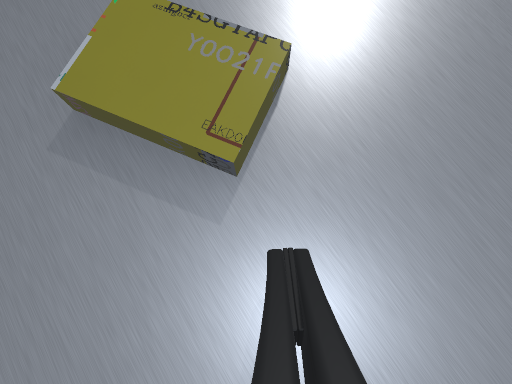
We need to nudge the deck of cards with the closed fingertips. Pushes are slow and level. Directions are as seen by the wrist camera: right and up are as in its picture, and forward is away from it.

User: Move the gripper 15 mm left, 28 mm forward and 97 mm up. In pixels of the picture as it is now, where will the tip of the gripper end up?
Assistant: (247, 30)

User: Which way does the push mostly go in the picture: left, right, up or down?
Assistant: up

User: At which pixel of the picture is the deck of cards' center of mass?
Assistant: (178, 77)

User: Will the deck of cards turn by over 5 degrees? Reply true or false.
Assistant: true

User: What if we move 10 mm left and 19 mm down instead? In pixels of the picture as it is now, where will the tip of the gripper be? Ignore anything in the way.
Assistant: (260, 308)
